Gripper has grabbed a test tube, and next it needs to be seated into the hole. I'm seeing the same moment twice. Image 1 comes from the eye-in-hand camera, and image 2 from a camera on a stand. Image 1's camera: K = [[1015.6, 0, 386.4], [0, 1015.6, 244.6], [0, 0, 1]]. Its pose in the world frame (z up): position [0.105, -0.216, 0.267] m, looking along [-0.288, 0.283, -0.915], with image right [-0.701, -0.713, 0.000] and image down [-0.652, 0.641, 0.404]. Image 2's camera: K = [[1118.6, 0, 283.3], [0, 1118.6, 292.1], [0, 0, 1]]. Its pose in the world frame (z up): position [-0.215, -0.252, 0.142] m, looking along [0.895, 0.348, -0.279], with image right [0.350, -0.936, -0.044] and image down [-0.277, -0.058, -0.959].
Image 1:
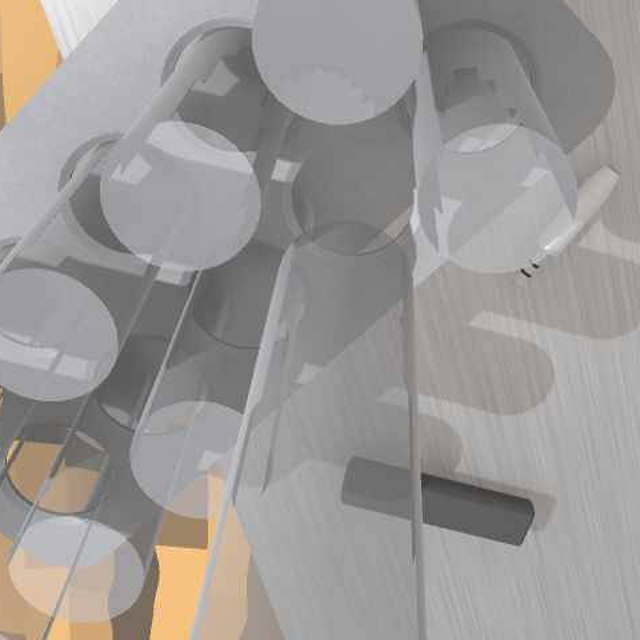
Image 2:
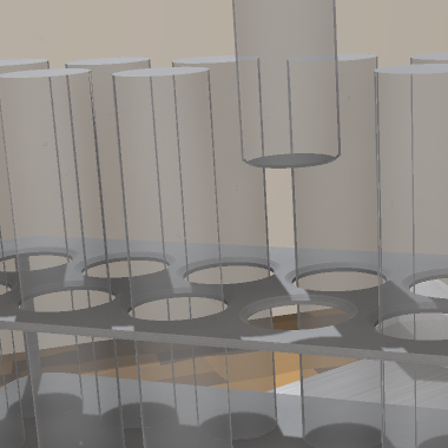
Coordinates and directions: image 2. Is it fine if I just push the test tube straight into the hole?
Yes. It's lined up and straight, so push it straight in.
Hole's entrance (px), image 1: [352, 201]
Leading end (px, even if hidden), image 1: [345, 280]
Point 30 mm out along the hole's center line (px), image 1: [347, 257]
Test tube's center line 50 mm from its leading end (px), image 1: [330, 433]
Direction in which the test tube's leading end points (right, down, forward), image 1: [0.01, -0.41, 0.91]
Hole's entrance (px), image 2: [298, 311]
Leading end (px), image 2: [291, 160]
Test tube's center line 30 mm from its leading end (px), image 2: [285, 40]
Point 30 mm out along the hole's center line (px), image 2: [293, 200]
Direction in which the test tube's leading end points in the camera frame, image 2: [0.05, 0.96, 0.27]
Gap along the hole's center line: 40.3 mm
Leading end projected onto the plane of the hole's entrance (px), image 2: [297, 311]
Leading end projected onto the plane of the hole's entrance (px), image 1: [352, 202]
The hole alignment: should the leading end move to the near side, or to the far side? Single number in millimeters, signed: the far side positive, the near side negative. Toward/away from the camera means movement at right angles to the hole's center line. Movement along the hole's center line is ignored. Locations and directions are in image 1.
-0.1
